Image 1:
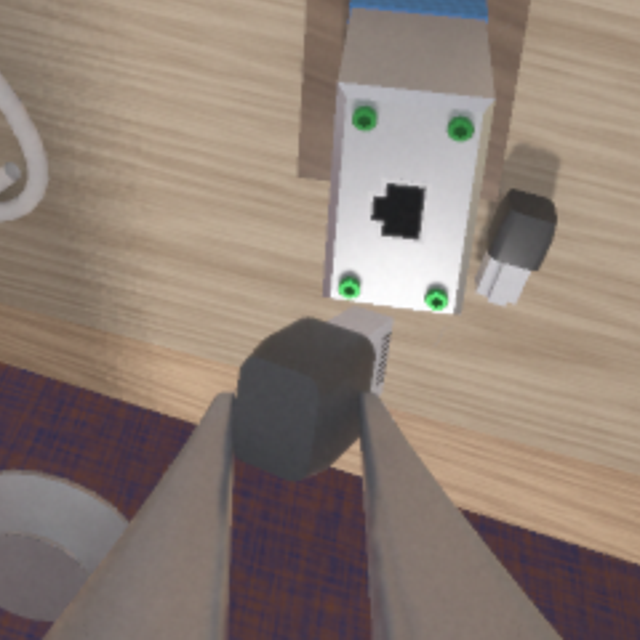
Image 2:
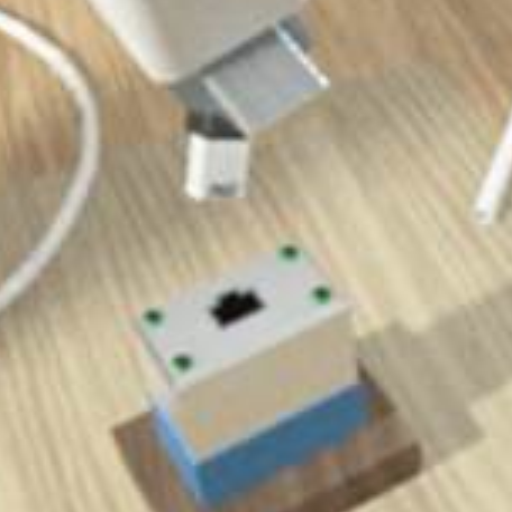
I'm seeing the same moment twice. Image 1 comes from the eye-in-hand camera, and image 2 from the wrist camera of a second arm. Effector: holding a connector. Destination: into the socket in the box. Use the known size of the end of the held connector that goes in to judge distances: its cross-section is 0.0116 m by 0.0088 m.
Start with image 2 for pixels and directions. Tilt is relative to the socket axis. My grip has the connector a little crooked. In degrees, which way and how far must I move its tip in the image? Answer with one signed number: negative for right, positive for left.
-16°
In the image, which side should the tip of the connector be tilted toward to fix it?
Right
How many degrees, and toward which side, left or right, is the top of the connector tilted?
16 degrees, right
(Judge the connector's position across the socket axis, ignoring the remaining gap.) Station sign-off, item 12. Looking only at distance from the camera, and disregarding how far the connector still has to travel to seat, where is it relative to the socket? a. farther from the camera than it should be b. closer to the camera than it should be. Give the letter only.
a
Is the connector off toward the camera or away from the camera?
away from the camera
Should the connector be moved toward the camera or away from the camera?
toward the camera
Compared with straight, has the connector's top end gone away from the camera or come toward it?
Away
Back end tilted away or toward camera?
away
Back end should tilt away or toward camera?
toward
